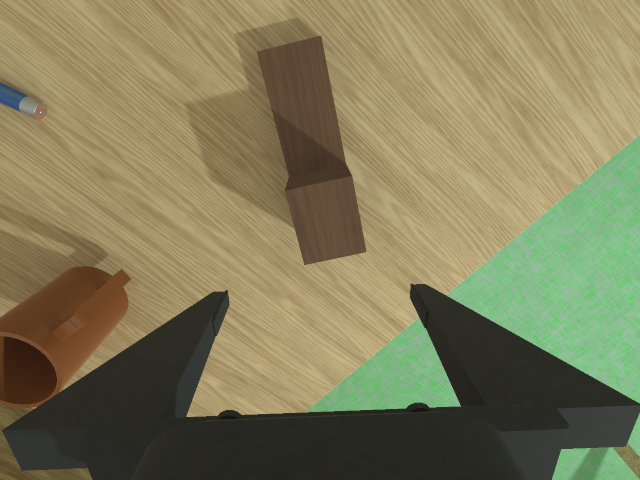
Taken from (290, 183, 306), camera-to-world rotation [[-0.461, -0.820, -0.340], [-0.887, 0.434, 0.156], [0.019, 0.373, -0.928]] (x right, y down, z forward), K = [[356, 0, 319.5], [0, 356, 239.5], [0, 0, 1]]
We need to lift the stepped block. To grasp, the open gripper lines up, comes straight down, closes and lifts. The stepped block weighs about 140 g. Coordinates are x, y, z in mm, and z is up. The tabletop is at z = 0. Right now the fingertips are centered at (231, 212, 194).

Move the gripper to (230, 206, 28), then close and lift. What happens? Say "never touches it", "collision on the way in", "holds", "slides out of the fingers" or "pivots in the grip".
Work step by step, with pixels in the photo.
Open fingertips: (281, 185) and (363, 182)
Their height above the table: 28 mm
Way in: clear.
The fingers overlap it by 35 mm from their tips.
Width at the pads: 49 mm
Once gripped, the pads press on it about 10° from head-on.
Weight: about 140 g
Center of mass: (319, 183), 1 mm horizontally from the middle of where it's gripped
The pads can hold that.
Answer: holds

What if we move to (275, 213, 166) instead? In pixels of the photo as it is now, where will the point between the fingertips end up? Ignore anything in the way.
(263, 172)

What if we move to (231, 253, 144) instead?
(245, 276)

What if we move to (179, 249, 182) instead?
(299, 400)

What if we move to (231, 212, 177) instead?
(318, 271)
